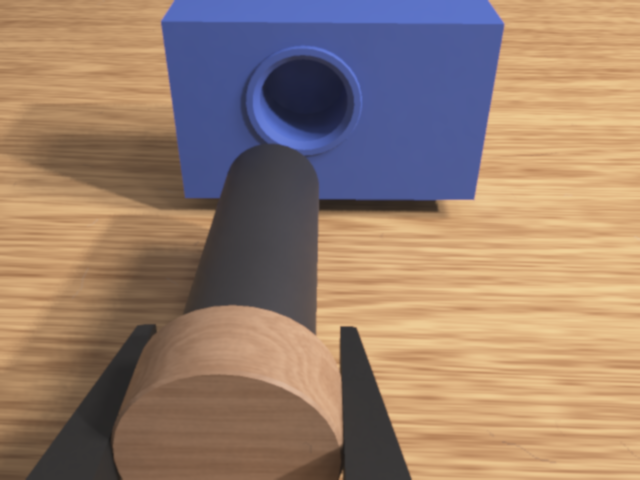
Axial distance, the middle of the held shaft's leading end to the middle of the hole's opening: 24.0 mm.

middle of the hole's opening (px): [303, 104]
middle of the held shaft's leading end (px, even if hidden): [273, 184]
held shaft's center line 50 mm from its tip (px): [257, 278]
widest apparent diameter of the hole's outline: 89 px
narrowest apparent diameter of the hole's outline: 82 px
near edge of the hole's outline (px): [308, 62]
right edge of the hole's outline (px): [347, 109]
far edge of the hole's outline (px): [299, 143]
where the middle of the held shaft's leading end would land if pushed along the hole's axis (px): [278, 145]
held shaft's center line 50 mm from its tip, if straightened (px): [258, 296]
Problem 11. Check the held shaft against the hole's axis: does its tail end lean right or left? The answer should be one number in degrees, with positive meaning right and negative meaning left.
-1
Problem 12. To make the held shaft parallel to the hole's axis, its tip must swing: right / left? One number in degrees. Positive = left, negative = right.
1
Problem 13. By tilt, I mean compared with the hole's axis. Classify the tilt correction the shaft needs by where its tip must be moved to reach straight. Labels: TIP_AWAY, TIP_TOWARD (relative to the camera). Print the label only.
TIP_TOWARD
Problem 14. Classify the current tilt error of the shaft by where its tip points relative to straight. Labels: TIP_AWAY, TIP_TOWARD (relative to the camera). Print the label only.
TIP_AWAY
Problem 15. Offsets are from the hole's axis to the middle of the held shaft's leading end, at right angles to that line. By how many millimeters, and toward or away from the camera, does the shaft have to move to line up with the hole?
15.1 mm toward the camera.
